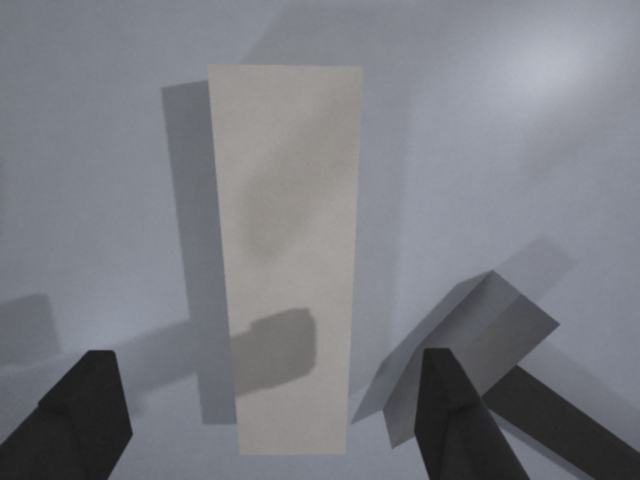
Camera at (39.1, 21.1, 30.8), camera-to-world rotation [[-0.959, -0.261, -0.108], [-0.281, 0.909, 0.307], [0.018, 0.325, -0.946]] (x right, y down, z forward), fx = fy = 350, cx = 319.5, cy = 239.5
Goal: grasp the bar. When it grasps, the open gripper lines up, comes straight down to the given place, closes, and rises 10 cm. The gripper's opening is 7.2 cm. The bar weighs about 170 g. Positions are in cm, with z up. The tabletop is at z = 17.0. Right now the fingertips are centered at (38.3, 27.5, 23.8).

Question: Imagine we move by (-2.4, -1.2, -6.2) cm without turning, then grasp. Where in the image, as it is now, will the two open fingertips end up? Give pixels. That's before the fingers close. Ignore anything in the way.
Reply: (266, 271) and (441, 270)

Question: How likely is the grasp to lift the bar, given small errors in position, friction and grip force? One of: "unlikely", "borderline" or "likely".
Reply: unlikely

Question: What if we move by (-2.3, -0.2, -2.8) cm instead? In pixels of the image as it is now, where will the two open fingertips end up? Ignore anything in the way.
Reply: (242, 340) and (460, 339)

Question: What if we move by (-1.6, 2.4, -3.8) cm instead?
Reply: (214, 376) and (406, 375)

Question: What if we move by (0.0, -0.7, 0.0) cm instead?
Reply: (128, 370) and (429, 368)
